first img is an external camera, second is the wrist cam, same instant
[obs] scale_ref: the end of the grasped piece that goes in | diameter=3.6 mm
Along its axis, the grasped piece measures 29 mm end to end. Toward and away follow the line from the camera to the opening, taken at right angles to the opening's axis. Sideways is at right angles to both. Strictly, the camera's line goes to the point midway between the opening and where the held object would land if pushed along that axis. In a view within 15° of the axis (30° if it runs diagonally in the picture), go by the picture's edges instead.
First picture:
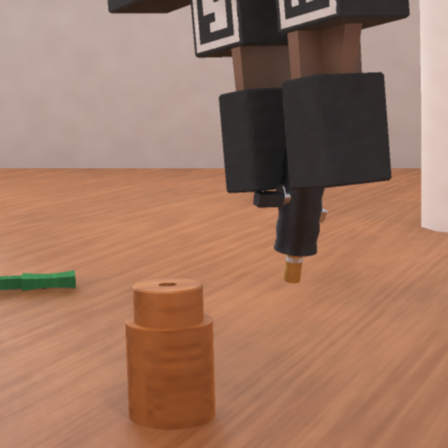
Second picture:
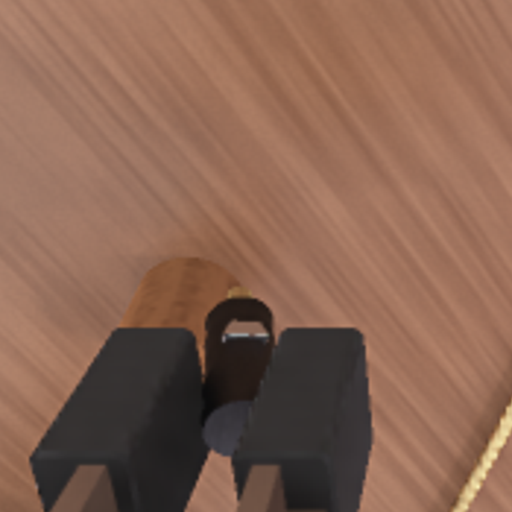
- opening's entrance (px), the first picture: (167, 284)
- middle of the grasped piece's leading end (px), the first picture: (291, 280)
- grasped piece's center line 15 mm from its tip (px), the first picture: (299, 214)
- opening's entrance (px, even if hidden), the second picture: (148, 414)
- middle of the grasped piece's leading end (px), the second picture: (239, 296)
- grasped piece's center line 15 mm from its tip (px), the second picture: (240, 359)
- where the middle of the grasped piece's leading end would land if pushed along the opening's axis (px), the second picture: (240, 294)
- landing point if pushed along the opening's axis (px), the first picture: (291, 282)
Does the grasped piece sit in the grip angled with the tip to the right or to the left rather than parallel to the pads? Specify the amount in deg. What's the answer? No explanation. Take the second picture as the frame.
left, 16 degrees
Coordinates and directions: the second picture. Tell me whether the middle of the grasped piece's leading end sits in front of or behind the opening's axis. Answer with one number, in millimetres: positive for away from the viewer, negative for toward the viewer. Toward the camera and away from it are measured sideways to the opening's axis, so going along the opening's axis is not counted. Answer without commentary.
-26.0
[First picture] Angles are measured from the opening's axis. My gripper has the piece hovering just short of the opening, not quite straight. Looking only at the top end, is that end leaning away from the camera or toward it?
Toward the camera.
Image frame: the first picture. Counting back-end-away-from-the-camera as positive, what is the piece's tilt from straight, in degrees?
-8 degrees
